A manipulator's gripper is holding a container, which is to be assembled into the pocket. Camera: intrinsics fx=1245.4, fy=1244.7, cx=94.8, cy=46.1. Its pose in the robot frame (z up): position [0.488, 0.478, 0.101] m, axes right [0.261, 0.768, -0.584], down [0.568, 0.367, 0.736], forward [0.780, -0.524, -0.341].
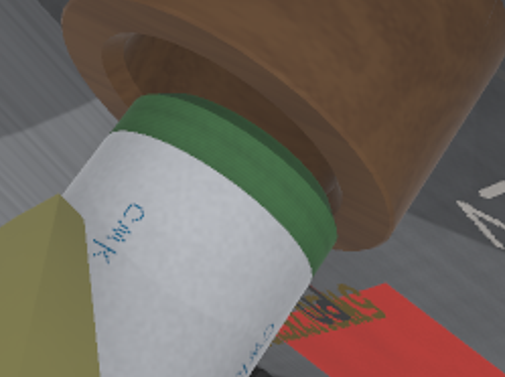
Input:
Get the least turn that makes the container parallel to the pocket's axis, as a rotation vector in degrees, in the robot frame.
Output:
[0, 0, 0]
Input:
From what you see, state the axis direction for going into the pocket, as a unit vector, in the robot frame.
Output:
[0.00, 0.00, -1.00]
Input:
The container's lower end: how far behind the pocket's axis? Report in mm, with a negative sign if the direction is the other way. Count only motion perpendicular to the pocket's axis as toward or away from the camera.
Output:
-5.9
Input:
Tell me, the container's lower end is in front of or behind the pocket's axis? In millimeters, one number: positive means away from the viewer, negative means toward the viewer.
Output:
-5.9
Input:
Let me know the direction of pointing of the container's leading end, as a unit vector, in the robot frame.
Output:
[0.00, 0.00, -1.00]
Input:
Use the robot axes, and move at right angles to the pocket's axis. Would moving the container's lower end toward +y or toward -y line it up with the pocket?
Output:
-y
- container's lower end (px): (241, 160)
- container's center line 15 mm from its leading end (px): (163, 270)
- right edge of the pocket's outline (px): (321, 204)
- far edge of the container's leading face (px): (221, 185)
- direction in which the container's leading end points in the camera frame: [0.58, -0.74, 0.34]
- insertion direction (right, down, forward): [0.58, -0.74, 0.34]
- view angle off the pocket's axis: 70 degrees
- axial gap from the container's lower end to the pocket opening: 3.4 mm
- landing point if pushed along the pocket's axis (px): (258, 136)
